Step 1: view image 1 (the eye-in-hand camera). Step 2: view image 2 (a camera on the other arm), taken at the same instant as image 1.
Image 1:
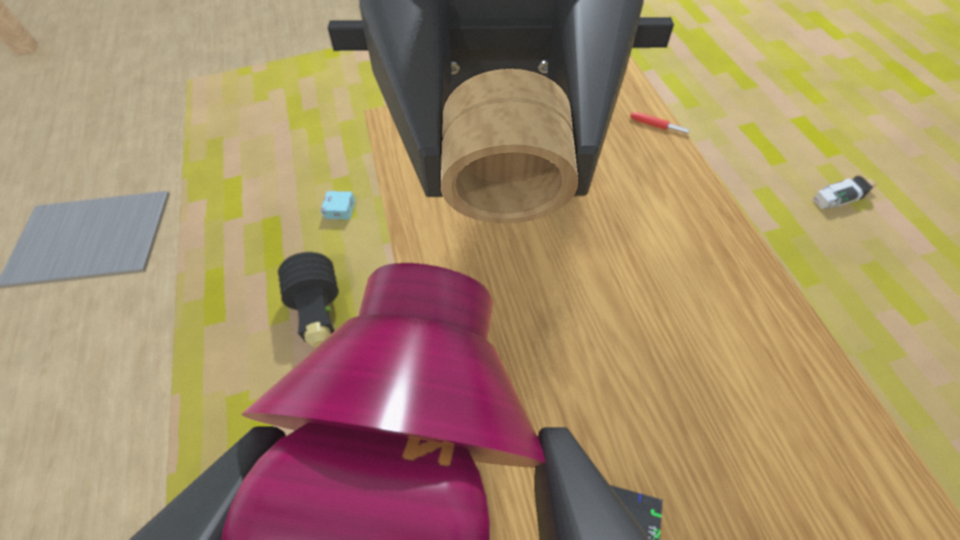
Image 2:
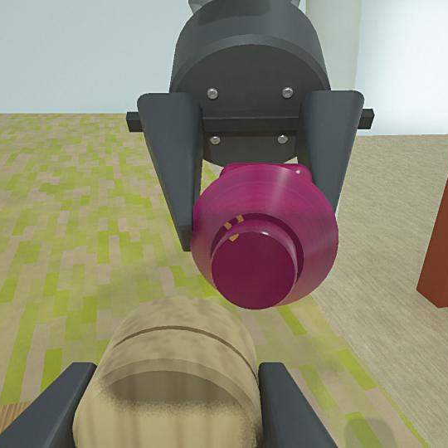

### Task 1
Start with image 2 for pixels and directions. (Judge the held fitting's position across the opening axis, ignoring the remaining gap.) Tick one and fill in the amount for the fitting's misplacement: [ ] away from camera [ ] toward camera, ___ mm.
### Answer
Toward camera, 10 mm
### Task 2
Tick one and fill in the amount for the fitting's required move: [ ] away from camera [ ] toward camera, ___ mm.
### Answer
Away from camera, 10 mm
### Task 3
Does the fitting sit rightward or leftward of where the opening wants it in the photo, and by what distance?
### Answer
Rightward, 17 mm
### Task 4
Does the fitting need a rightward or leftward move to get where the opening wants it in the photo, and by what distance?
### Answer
Leftward, 17 mm
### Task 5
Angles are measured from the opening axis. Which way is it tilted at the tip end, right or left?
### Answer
left
